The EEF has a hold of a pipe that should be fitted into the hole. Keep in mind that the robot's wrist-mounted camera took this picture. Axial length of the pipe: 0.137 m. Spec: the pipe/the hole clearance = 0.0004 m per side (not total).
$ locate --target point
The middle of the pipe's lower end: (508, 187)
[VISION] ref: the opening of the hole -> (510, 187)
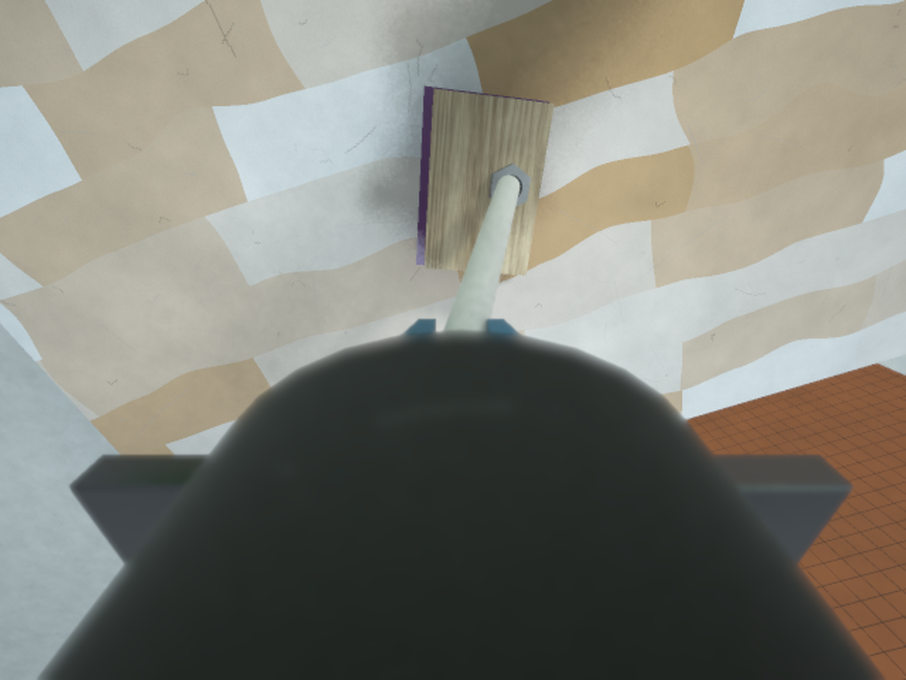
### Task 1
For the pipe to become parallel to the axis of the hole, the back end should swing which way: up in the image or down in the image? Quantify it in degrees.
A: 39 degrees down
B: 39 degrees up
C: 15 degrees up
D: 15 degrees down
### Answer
C

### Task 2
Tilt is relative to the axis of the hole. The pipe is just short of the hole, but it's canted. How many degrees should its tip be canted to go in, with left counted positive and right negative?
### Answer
+16°

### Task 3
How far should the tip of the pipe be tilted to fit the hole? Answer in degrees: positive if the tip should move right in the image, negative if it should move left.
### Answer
-16°

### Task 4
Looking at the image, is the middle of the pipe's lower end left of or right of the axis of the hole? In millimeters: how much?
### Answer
left, 2.9 mm

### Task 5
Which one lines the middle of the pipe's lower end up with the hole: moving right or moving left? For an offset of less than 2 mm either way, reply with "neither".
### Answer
right
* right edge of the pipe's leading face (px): (519, 188)
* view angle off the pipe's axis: 18 degrees
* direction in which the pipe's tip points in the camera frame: [0.19, -0.64, 0.75]

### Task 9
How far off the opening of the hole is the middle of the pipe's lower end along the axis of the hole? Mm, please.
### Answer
Can't tell exactly when looking along the axis: roughly 2 to 24 mm. A look from the side would settle it.
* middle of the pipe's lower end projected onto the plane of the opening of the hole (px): (505, 186)
